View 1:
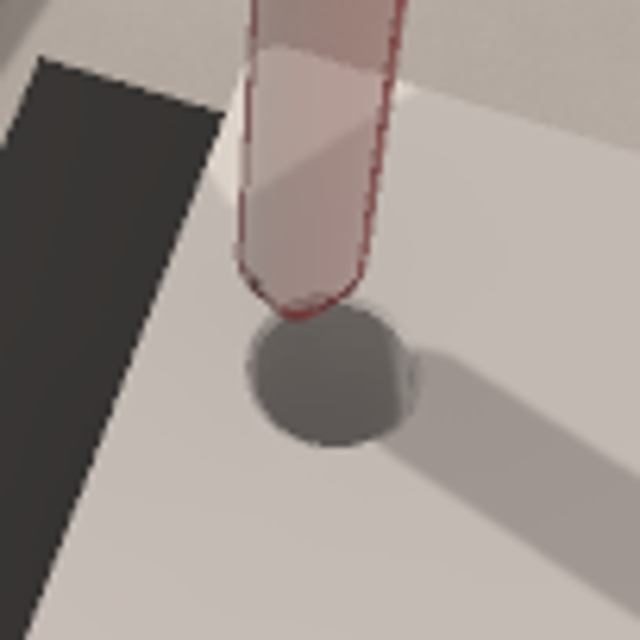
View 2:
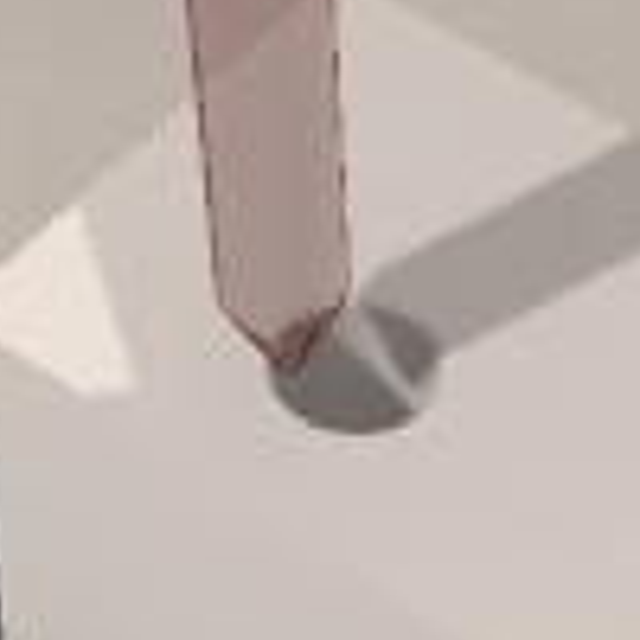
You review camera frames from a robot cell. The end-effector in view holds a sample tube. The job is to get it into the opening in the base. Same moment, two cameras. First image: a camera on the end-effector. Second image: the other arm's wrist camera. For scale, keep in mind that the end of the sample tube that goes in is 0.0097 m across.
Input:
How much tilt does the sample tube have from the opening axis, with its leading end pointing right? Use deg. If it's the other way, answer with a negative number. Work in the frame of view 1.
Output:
2
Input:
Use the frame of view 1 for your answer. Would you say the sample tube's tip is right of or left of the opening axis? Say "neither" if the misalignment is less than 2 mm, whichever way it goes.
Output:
left
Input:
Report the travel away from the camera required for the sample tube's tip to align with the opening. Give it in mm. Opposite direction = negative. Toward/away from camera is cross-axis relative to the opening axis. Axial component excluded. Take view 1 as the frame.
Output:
-3.6
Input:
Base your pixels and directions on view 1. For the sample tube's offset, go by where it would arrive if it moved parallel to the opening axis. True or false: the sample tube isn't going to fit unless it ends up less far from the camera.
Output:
True
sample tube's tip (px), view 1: [296, 310]
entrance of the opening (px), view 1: [334, 371]
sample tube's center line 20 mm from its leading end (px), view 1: [310, 174]
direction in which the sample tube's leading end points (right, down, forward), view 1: [0.00, 0.42, 0.91]
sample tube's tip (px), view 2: [288, 360]
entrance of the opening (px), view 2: [357, 362]
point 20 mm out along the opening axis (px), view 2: [360, 177]
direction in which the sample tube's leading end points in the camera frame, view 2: [0.06, 0.70, 0.71]
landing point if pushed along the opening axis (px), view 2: [288, 376]
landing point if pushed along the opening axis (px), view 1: [294, 320]
